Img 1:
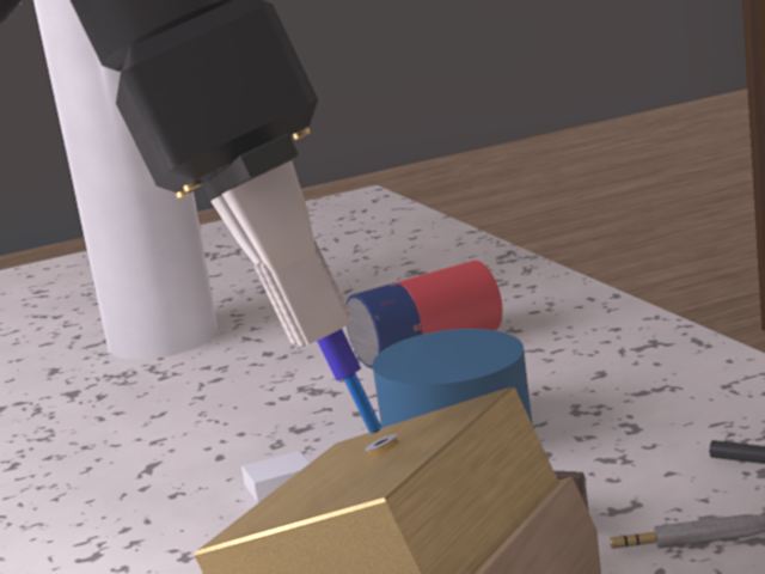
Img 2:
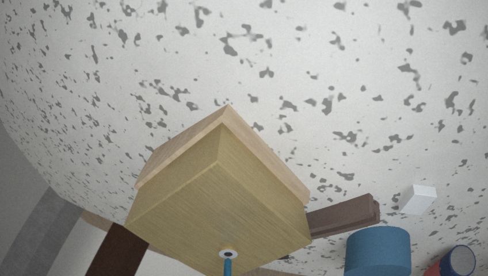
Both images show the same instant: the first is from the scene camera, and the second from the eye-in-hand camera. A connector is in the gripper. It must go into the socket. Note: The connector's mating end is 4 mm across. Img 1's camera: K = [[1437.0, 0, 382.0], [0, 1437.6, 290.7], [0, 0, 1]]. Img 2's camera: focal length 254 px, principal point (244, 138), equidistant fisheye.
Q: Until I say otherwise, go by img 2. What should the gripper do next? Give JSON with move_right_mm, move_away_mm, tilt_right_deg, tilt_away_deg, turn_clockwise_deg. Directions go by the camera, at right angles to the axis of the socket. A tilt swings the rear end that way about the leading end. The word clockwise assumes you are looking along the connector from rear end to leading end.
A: {"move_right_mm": 0.0, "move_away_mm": -0.1, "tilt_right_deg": 0, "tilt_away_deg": 0, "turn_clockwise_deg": 0}
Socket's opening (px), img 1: (381, 442)
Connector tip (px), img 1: (376, 431)
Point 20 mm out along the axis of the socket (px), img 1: (350, 378)
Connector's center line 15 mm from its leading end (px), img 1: (353, 383)
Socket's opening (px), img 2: (228, 254)
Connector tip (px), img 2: (228, 259)
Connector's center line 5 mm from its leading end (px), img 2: (227, 267)
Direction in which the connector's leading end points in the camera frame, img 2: [0.00, -0.52, 0.85]
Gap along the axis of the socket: 3.3 mm
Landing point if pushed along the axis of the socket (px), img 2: (228, 254)
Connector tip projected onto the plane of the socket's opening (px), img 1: (381, 442)

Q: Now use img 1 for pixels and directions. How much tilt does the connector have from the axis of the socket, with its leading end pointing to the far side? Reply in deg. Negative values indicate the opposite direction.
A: 0

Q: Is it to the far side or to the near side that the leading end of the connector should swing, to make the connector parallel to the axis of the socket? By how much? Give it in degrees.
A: 0°
